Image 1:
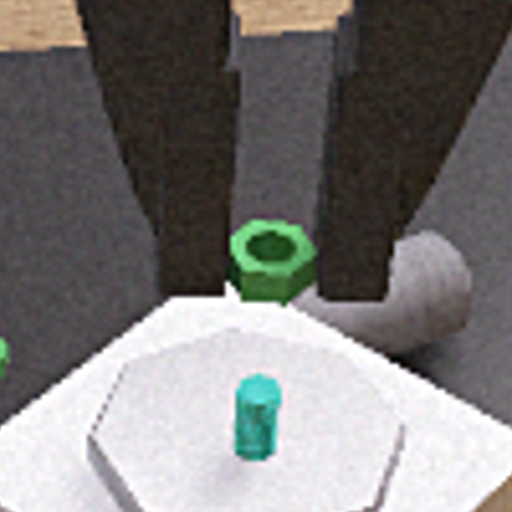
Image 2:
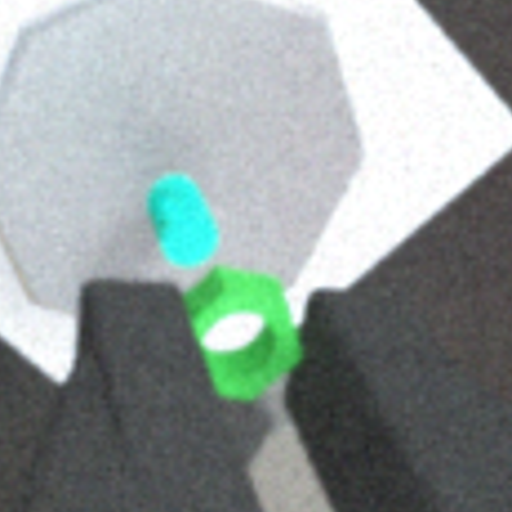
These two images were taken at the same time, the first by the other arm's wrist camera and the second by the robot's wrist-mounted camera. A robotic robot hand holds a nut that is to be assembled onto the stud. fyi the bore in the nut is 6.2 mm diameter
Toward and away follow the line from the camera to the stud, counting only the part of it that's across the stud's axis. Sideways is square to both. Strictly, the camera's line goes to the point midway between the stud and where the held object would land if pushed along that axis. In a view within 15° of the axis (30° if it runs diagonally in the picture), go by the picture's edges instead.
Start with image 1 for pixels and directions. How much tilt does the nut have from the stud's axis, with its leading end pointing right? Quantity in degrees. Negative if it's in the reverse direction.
0
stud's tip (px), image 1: [259, 389]
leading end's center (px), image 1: [268, 280]
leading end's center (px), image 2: [227, 318]
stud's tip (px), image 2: [190, 241]
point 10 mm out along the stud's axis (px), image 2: [209, 287]
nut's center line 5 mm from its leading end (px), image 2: [239, 347]
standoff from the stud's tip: 17.5 mm
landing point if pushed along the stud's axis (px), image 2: [191, 234]
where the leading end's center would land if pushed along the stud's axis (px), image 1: [259, 384]
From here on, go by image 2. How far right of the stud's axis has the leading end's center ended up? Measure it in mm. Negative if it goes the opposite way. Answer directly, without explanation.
0.4
